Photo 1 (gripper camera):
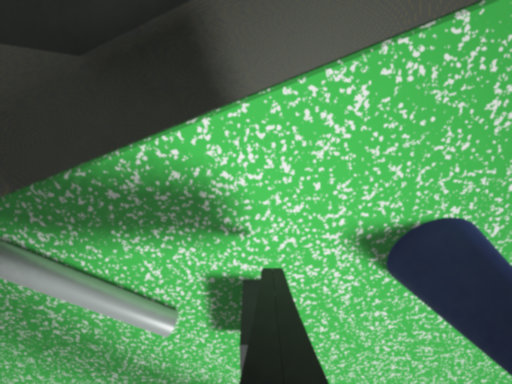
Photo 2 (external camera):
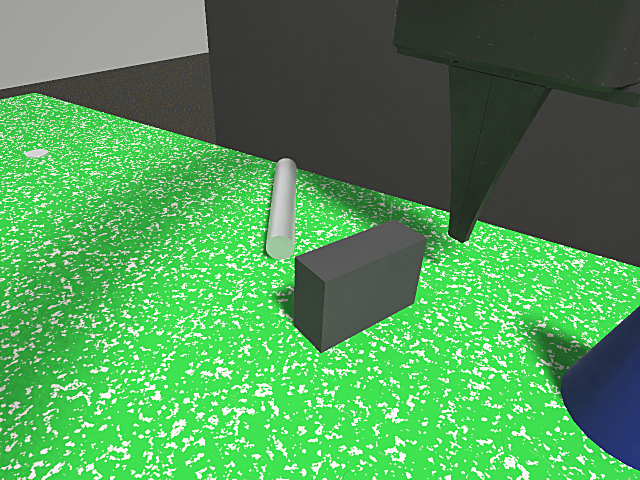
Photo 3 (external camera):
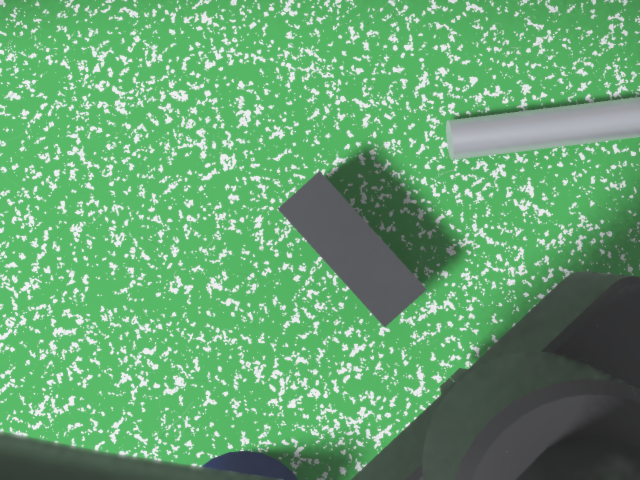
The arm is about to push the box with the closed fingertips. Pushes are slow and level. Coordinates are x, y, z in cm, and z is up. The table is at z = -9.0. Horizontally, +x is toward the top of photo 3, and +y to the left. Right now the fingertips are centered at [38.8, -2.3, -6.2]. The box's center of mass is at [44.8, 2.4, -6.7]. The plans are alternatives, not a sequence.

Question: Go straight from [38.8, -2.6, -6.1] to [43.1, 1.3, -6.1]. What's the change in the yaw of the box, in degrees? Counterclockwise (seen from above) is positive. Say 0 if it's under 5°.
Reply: 0

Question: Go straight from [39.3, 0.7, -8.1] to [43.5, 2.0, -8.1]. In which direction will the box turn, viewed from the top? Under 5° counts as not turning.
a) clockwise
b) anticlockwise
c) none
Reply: b

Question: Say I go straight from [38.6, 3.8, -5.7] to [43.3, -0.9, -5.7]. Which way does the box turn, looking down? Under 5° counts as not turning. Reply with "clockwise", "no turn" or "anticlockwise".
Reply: anticlockwise

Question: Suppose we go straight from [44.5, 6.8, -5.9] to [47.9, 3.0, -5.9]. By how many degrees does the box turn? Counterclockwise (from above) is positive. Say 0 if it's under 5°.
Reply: -43

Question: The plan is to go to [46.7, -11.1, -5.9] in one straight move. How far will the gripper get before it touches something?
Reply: All the way

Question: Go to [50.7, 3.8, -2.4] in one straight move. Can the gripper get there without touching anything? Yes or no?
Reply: No

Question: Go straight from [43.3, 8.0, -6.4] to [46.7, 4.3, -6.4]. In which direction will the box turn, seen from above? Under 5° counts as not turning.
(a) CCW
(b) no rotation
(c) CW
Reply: c

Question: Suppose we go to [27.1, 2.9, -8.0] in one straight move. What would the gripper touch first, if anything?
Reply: Nothing

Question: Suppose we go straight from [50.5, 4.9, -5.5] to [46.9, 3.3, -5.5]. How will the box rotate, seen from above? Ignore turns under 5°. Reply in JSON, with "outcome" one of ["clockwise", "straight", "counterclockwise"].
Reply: {"outcome": "straight"}

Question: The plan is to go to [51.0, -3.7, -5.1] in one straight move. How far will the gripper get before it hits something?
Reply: All the way
